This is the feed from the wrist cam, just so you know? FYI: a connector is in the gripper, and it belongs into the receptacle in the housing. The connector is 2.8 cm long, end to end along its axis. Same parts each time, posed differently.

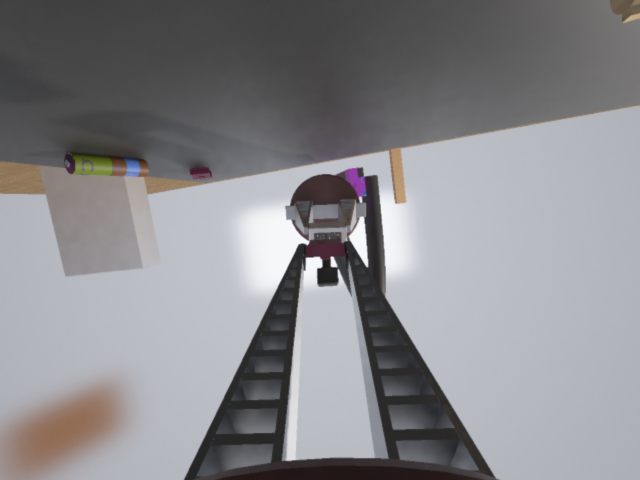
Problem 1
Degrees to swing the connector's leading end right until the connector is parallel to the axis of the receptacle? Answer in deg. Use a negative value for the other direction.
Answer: -1
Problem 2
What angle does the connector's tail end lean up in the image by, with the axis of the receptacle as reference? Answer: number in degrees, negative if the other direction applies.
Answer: 7
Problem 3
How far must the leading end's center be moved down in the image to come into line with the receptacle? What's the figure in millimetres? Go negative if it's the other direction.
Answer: -0.4
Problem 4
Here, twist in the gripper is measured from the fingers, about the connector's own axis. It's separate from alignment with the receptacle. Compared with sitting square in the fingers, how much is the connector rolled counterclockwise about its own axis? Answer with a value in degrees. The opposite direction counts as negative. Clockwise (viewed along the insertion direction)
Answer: 0
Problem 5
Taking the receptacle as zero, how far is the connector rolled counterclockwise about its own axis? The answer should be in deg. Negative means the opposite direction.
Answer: 0
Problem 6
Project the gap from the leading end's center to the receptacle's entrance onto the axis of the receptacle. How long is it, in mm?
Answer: Can't tell exactly from nearly end-on: about 16 to 37 mm. A look from the side would settle it.

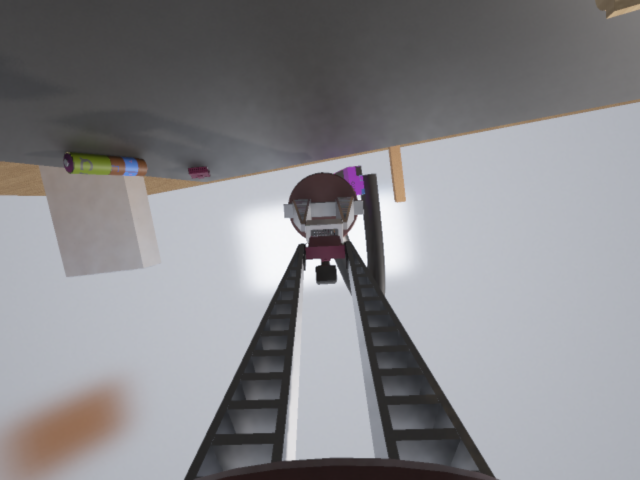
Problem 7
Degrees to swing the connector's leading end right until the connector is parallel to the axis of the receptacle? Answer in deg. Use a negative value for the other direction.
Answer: 0
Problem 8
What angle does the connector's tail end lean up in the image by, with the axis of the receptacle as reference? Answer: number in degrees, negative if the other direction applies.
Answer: 0
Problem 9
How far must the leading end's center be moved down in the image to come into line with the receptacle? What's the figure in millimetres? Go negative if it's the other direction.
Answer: 0.0
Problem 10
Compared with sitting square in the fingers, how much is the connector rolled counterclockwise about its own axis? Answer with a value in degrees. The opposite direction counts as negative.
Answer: 0
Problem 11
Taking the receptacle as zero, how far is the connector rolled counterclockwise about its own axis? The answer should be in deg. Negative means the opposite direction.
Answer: 0
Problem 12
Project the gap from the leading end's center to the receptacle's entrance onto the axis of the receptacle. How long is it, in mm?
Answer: Can't tell exactly from nearly end-on: about 18 to 39 mm. A look from the side would settle it.

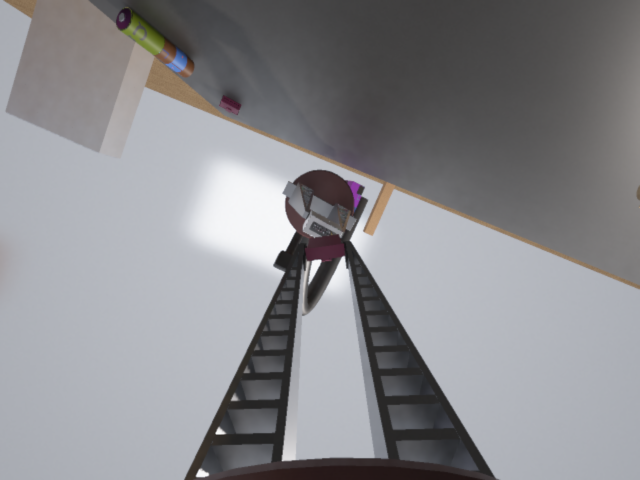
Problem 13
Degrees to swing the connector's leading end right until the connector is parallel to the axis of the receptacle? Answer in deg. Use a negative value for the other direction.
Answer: -2
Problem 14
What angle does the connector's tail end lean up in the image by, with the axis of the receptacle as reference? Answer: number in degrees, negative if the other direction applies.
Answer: 1
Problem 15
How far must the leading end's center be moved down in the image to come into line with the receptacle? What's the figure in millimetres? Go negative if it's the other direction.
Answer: -0.1
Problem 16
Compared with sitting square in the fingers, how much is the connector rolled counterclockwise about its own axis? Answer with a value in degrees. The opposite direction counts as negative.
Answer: 5
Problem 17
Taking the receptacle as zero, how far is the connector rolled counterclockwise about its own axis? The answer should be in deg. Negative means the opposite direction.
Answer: 37
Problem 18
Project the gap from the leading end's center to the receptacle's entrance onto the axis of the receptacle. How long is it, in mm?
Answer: Can't tell exactly from nearly end-on: about 25 to 46 mm. A look from the side would settle it.

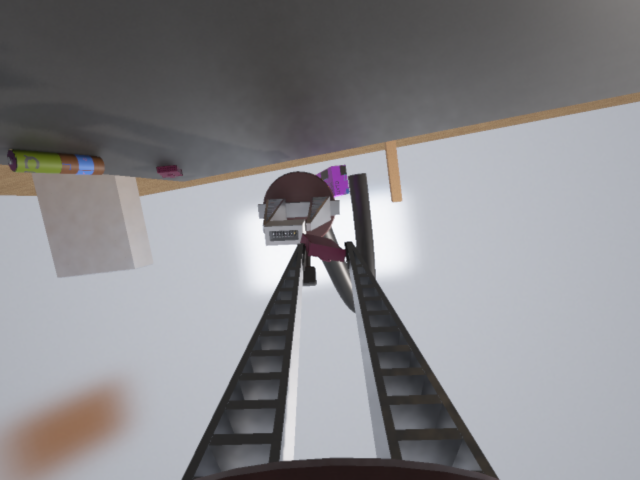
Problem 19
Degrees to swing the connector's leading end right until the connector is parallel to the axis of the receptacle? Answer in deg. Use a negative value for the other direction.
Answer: 15
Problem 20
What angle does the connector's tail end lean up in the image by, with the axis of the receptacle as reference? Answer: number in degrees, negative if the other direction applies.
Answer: -1
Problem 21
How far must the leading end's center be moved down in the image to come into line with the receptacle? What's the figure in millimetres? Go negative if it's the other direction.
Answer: -0.8
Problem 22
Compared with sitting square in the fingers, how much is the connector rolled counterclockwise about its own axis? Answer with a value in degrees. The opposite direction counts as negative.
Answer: -17
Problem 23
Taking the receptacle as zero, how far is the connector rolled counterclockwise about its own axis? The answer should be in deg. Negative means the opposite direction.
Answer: -17
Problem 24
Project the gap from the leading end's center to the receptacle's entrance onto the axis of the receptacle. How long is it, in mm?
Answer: Can't tell exactly from nearly end-on: about 8 to 28 mm. A look from the side would settle it.

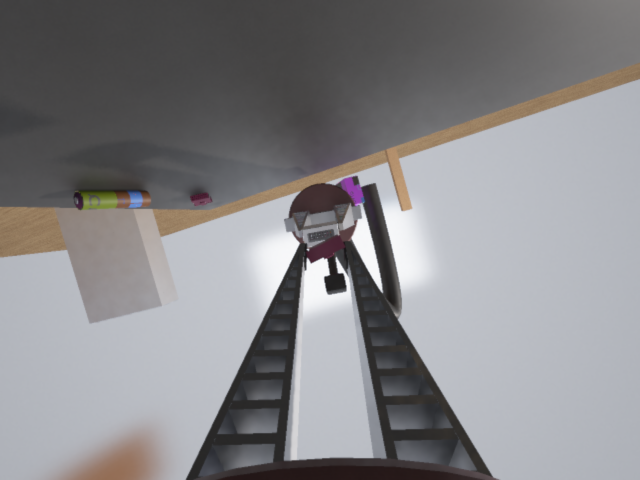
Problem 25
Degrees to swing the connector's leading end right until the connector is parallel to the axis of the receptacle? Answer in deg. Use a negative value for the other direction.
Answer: -1
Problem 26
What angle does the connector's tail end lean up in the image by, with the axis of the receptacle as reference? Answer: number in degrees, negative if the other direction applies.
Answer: 5
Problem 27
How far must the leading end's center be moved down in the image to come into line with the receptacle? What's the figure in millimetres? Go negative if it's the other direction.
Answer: -2.3
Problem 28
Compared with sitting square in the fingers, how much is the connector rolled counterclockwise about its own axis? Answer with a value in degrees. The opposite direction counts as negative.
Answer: 24
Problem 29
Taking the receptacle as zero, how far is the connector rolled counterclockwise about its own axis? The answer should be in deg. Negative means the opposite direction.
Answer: 17
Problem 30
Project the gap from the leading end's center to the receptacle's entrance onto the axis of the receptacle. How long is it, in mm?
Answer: Can't tell exactly from nearly end-on: about 24 to 45 mm. A look from the side would settle it.

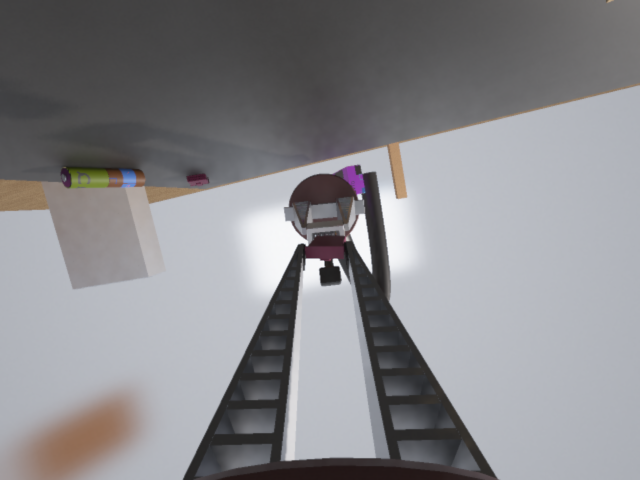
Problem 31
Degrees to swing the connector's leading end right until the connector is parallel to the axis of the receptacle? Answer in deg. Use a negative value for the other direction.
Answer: -9
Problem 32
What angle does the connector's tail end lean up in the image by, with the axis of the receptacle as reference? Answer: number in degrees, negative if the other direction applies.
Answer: -1
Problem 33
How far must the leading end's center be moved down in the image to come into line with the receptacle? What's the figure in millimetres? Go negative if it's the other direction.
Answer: 1.5
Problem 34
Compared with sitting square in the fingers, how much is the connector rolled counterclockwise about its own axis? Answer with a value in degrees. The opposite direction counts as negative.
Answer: 0
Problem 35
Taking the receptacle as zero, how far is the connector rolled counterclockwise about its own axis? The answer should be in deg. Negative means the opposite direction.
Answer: -3
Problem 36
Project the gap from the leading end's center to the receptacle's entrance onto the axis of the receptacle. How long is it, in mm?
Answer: Can't tell exactly from nearly end-on: about 16 to 36 mm. A look from the side would settle it.

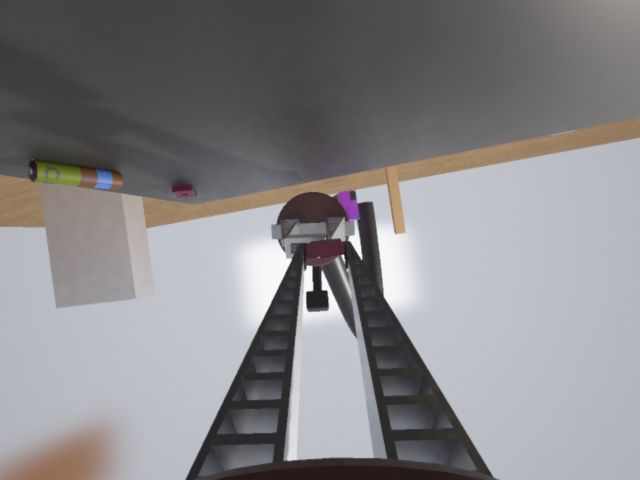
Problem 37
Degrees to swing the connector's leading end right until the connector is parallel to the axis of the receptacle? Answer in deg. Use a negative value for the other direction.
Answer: -1
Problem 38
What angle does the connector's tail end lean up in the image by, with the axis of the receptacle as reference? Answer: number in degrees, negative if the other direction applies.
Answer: 1
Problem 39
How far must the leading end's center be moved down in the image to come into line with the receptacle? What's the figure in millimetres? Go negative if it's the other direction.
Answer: 2.2
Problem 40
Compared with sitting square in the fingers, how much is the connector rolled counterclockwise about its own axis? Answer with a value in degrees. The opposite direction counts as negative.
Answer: 4
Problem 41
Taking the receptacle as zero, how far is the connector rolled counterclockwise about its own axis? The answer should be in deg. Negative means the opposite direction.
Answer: 4
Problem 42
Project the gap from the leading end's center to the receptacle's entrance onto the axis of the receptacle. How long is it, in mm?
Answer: Can't tell exactly from nearly end-on: about 0 to 18 mm. A look from the side would settle it.

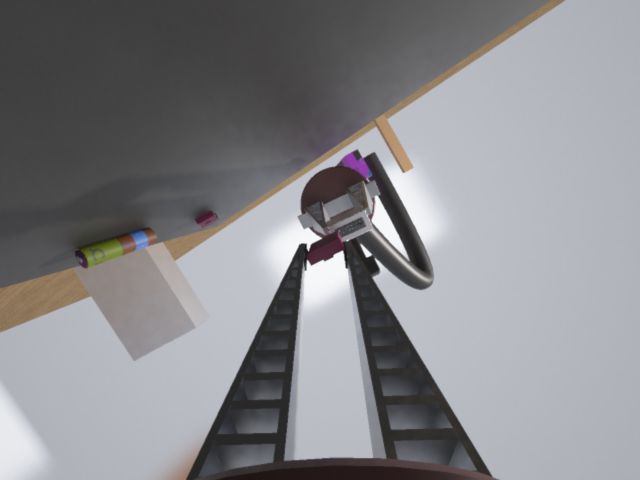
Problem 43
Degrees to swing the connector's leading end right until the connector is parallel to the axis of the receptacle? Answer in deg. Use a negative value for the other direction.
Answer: -2
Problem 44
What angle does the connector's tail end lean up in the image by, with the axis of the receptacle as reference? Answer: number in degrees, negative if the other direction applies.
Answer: 1
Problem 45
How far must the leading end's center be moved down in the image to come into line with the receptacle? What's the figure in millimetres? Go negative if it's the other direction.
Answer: -7.8
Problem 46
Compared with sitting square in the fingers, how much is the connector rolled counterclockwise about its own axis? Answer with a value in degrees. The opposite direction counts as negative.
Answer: 24
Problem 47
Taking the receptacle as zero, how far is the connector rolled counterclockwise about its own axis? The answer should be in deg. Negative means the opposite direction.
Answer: 2
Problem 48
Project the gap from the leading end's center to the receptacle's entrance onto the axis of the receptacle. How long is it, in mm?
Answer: Can't tell exactly from nearly end-on: about 1 to 21 mm. A look from the side would settle it.
